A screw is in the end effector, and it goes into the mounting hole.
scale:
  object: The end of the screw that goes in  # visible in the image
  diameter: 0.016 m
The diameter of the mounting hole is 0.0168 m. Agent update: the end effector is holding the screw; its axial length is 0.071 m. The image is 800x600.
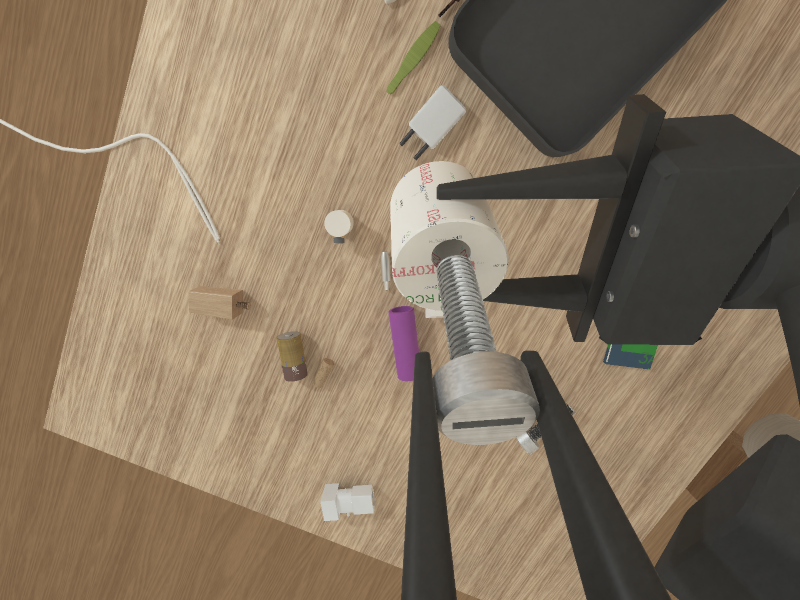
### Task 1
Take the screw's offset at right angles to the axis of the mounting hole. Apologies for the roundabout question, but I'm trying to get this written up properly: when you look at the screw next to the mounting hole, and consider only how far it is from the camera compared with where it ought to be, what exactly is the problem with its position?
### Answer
It's too far from the camera

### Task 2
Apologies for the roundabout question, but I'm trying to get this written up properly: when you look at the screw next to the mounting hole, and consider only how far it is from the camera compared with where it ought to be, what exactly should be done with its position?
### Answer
Move it closer to the camera
